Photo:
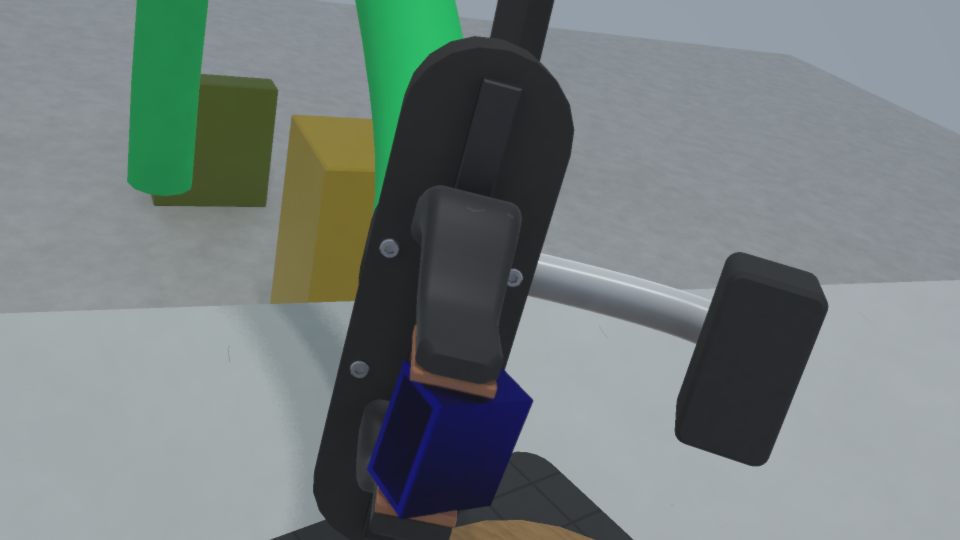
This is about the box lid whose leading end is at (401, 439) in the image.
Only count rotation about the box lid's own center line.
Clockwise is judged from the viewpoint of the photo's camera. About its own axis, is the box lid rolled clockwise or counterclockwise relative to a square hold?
clockwise
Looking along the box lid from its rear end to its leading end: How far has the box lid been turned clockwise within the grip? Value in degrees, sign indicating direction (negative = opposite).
-4
